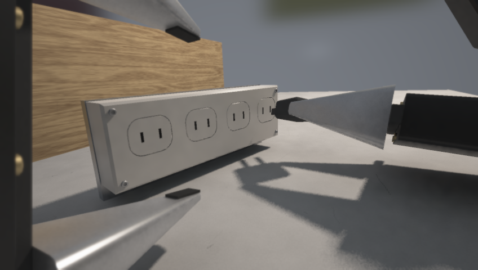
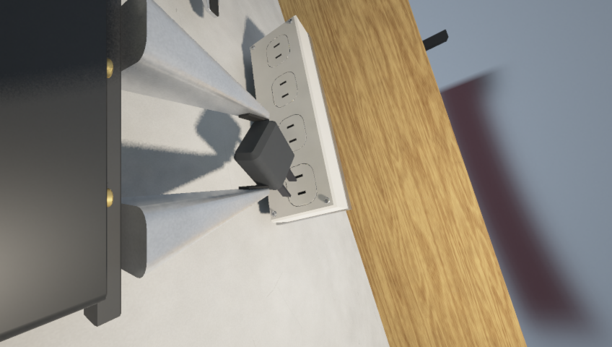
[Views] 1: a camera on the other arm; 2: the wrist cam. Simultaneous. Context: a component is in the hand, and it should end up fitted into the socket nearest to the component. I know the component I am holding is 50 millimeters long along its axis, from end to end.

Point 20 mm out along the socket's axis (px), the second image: (285, 180)
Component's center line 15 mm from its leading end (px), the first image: (285, 111)
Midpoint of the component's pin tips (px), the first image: (277, 112)
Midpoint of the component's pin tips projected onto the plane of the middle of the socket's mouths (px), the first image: (268, 112)
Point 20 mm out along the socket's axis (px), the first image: (283, 111)
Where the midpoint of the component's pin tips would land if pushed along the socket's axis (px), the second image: (297, 190)
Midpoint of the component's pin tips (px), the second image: (290, 188)
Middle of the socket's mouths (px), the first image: (266, 109)
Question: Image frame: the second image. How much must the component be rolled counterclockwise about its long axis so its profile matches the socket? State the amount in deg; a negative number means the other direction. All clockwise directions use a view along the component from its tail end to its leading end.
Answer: 17
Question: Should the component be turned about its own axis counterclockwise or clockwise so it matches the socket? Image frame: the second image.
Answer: Counterclockwise
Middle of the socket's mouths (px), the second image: (300, 184)
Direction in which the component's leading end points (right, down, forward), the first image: [-0.37, -0.02, 0.93]
